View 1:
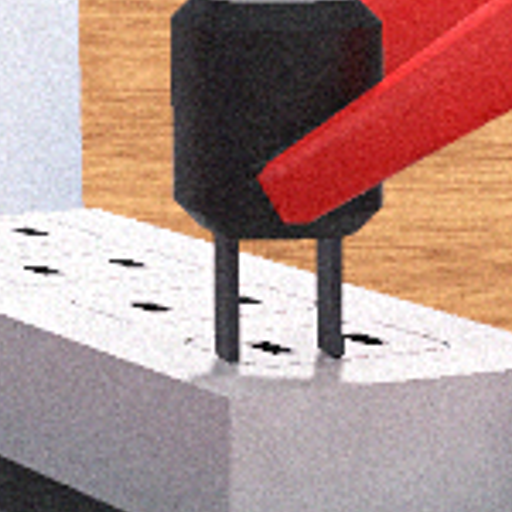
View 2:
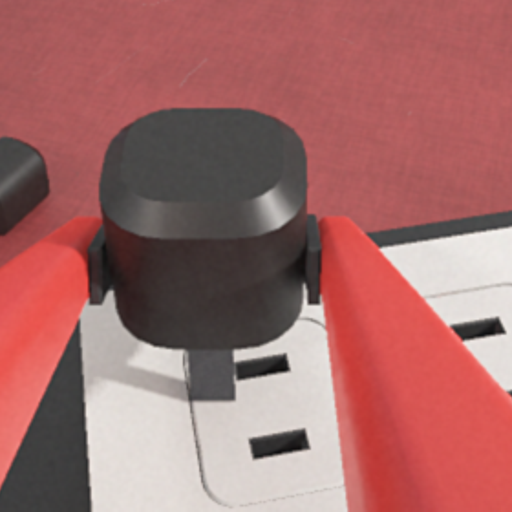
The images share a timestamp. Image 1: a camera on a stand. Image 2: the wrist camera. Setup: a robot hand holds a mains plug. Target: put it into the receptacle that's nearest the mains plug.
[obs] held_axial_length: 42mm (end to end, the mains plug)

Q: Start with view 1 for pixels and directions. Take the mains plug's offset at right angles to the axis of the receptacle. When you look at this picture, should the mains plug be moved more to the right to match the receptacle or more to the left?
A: right
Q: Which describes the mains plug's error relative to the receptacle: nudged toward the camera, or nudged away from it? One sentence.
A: It's nudged toward the camera.
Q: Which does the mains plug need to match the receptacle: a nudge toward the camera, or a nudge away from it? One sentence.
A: It needs a nudge away from the camera.
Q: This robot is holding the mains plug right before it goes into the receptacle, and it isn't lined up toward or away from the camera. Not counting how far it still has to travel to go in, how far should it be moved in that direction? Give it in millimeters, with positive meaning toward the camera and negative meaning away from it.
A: -9.8 mm
